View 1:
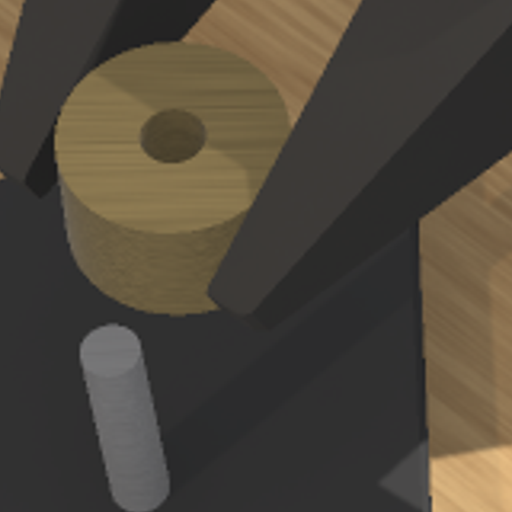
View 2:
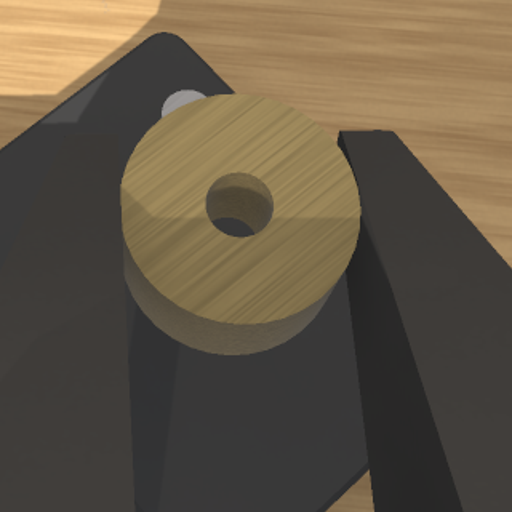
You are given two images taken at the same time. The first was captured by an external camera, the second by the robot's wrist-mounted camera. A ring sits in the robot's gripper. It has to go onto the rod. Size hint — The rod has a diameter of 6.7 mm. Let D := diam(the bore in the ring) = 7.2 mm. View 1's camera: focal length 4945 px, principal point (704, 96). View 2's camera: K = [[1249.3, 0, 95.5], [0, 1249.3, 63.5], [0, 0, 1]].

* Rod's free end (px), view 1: (110, 350)
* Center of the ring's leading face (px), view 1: (182, 220)
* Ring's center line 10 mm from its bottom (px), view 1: (176, 168)
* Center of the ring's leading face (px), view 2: (228, 246)
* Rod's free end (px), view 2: (188, 114)
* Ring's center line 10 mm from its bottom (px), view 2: (234, 221)
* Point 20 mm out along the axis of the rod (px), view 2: (199, 39)
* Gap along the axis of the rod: 1 mm
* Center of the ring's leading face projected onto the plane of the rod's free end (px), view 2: (227, 248)
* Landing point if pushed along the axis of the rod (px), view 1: (183, 223)
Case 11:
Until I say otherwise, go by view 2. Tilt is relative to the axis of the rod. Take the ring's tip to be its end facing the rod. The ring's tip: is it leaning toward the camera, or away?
away
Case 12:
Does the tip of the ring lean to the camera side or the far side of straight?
It leans to the far side, by 2°.
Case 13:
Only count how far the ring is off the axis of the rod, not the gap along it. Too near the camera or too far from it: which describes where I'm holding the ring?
Too near the camera.
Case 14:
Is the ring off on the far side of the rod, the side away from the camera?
No
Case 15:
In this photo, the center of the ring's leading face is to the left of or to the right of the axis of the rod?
Right
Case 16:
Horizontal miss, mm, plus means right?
8 mm
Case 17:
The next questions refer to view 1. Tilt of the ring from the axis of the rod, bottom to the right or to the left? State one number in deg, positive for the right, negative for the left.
-2
